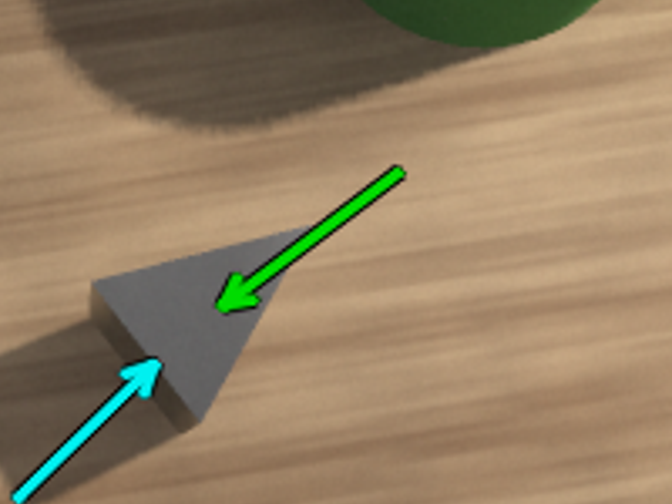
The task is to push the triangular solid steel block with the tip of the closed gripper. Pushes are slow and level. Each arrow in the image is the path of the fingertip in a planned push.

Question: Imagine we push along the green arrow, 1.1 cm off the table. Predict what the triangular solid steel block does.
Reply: It slides along with almost no turn.
